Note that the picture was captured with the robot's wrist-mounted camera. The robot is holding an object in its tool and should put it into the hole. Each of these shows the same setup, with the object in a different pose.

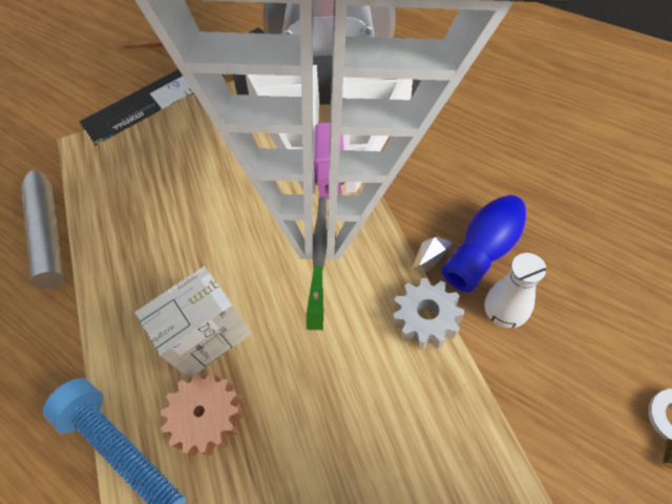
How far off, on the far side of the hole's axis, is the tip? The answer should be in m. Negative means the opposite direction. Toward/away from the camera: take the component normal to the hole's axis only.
0.0002

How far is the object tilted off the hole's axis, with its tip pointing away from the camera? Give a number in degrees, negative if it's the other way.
0

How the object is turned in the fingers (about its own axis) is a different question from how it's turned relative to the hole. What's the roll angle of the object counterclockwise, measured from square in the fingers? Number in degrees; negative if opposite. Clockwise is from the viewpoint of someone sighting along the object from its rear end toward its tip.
0

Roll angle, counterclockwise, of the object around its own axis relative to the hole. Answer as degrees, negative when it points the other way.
-5
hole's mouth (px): (329, 189)

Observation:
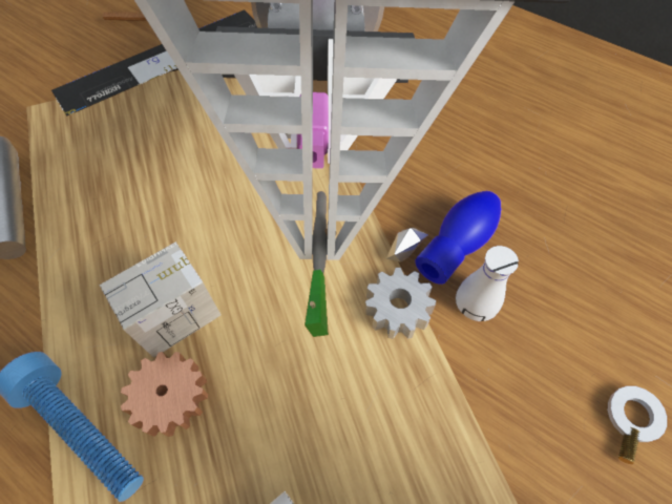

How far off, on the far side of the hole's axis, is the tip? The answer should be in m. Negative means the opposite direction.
0.0062

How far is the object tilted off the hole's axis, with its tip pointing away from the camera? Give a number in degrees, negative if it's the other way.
-8

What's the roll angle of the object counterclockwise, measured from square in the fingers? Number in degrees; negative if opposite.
18

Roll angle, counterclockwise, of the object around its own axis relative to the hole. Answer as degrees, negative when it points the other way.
18
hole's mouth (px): (312, 157)

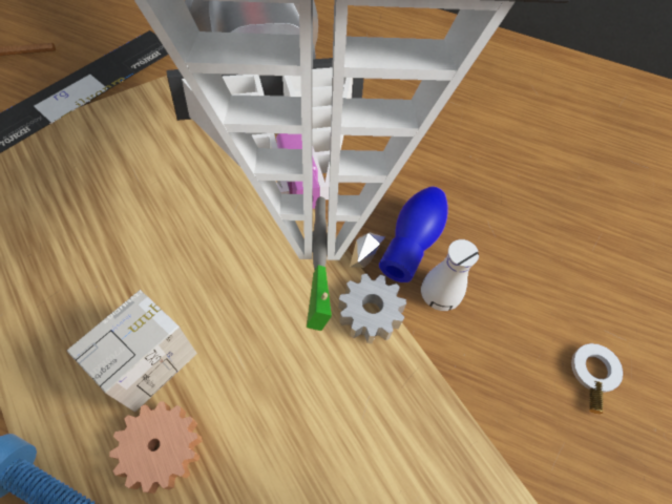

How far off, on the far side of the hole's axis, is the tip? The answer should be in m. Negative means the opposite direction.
-0.0012

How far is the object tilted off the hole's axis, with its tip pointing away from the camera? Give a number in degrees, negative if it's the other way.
4
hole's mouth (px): (308, 199)

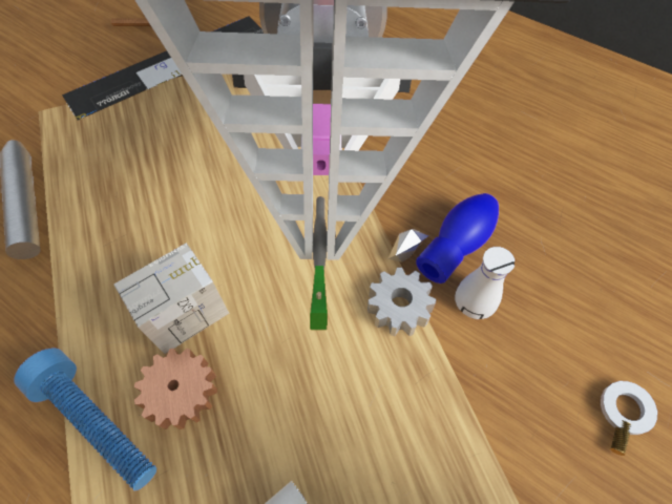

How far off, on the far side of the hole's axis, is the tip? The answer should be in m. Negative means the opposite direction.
0.0000

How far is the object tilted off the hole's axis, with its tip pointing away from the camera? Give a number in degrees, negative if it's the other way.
0

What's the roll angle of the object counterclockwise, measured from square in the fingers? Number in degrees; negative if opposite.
0

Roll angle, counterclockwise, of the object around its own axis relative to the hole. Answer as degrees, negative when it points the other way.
0
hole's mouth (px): (321, 165)

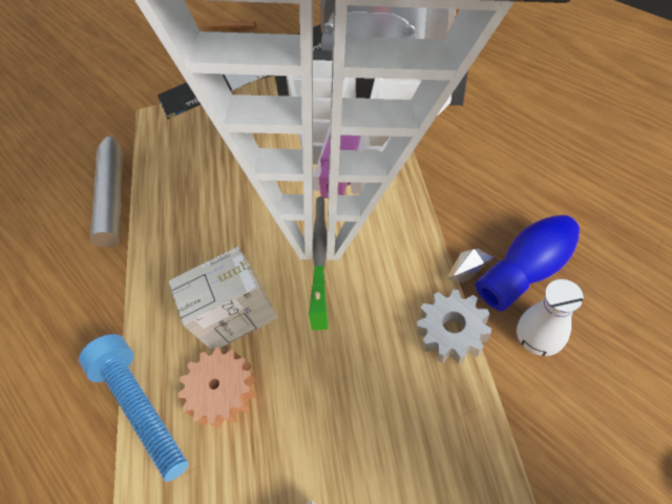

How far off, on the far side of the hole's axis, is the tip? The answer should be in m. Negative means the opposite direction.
0.0019

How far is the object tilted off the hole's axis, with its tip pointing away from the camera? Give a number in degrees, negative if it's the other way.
4

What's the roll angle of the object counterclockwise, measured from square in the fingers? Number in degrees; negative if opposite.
6

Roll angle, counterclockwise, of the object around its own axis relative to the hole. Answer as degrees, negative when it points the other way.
1
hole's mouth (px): (331, 188)

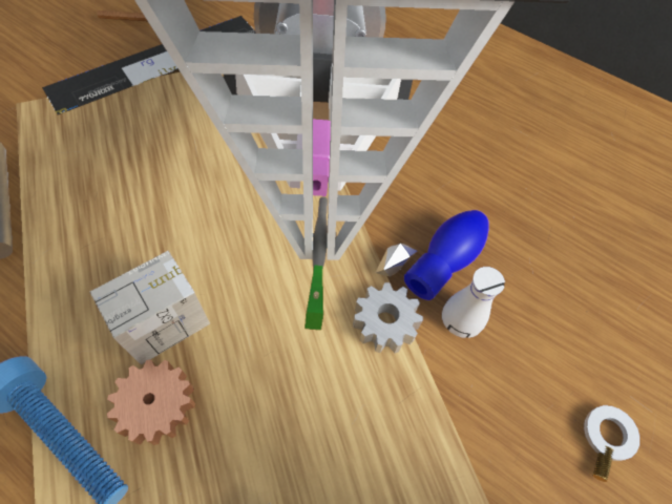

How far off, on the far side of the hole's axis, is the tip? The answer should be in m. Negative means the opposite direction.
0.0002

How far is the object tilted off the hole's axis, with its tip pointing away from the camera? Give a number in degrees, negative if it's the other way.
0

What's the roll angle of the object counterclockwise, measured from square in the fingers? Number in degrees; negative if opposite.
-4

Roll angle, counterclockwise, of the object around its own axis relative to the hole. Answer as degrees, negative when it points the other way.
-1
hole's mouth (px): (316, 185)

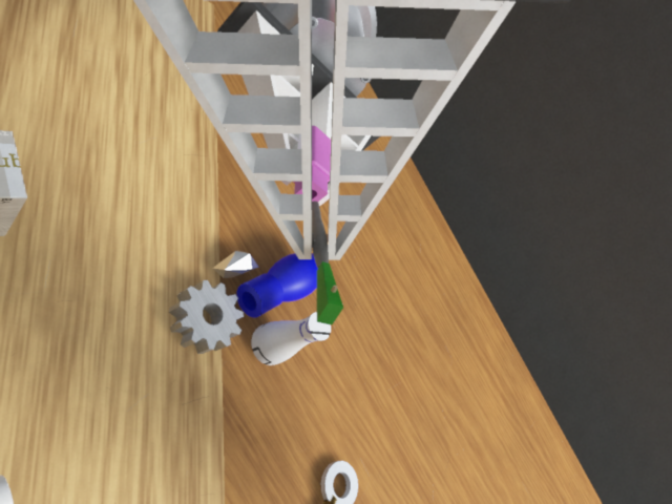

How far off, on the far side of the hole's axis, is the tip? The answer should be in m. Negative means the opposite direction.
0.0005

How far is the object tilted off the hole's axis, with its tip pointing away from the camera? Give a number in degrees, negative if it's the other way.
5

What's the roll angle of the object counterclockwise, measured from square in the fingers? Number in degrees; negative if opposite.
-23

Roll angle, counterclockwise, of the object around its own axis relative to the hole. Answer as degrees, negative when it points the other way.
20
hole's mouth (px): (311, 194)

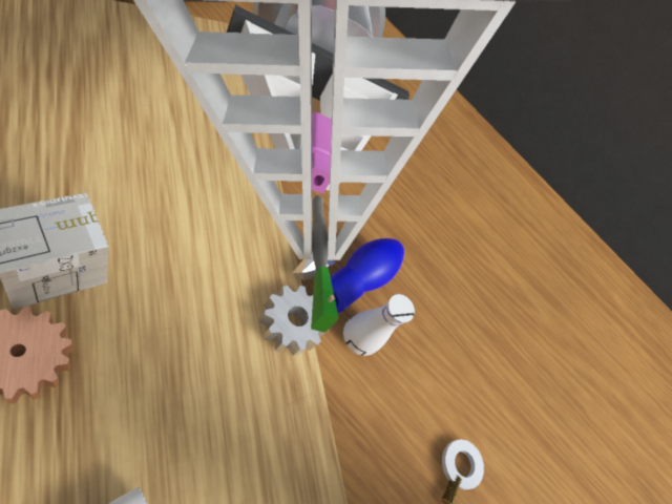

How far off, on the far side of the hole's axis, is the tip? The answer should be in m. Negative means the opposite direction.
0.0010

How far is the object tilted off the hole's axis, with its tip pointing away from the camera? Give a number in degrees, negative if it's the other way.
-2

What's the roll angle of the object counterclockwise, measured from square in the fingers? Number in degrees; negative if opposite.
-28

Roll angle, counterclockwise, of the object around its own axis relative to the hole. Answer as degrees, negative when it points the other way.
-3
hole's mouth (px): (318, 180)
